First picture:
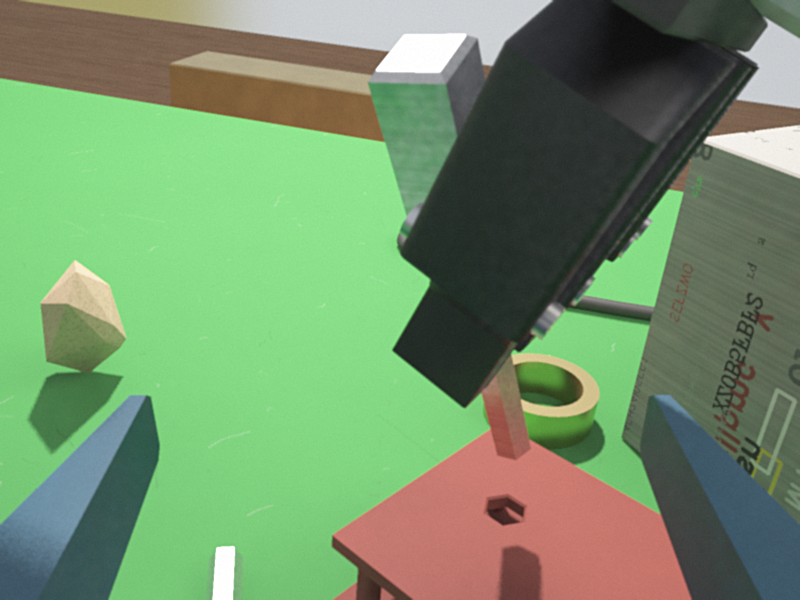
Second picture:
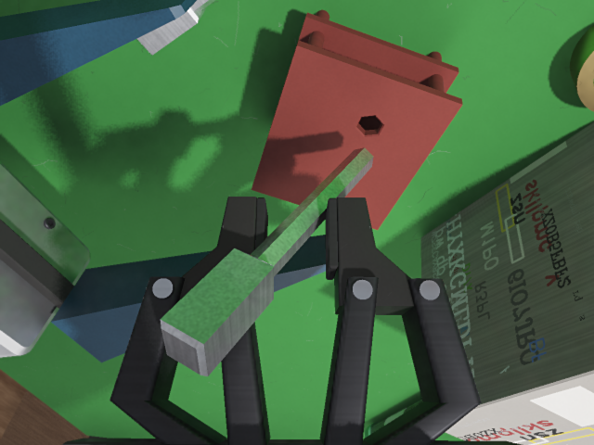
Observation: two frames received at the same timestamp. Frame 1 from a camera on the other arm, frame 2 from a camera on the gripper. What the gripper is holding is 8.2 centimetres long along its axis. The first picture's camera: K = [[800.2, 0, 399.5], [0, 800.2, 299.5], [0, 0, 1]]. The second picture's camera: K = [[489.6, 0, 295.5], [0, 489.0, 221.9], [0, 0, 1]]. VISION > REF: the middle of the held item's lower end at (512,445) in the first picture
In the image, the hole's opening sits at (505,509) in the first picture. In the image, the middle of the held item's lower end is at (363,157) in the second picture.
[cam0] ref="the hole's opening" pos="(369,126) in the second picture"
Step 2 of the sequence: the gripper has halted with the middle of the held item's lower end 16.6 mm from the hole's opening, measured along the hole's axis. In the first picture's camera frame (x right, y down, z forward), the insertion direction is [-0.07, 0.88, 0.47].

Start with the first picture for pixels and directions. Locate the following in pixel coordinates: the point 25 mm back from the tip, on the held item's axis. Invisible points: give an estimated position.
(492,360)
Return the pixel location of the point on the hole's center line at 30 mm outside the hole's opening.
(527,385)
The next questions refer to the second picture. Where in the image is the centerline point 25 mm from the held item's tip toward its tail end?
(324,199)
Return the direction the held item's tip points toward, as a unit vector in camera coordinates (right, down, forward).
[0.51, -0.54, 0.67]
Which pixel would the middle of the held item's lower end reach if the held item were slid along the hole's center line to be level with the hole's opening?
(366,124)
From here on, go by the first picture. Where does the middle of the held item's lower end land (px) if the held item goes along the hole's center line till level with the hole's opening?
(501,511)
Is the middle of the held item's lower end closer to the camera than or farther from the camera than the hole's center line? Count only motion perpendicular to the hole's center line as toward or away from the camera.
closer
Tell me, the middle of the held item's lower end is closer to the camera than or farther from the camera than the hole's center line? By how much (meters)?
0.001 m closer
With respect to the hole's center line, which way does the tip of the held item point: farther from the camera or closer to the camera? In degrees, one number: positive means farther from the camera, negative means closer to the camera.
20
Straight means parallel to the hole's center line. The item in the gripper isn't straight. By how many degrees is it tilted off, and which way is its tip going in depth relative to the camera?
20°, tip away from the camera
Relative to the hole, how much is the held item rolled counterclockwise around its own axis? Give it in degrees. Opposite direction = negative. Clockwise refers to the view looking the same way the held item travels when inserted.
17
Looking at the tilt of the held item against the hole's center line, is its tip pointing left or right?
right
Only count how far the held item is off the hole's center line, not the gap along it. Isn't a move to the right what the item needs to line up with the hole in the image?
Yes
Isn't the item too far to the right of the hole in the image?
No
